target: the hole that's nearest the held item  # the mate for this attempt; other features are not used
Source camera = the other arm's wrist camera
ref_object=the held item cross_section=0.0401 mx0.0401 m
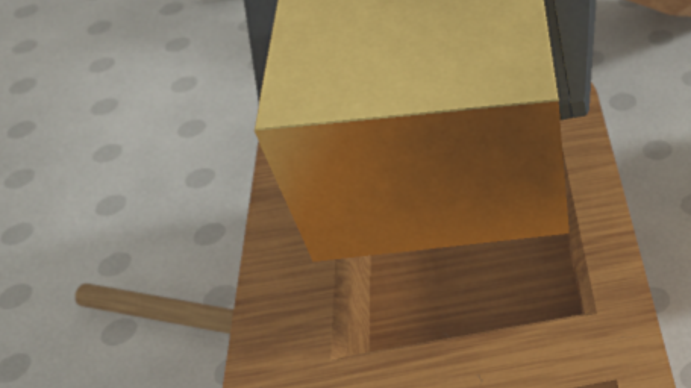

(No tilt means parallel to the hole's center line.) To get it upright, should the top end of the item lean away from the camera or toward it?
away
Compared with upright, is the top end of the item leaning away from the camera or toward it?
toward
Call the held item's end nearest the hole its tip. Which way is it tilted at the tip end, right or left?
left
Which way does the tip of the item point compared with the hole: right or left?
Left
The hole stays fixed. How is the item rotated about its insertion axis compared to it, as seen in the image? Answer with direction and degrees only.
clockwise 2 degrees
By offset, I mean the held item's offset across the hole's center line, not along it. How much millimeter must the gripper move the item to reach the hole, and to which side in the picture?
1.1 mm to the left
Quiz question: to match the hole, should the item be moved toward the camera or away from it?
Toward it
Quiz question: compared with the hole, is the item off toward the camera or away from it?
Away from it
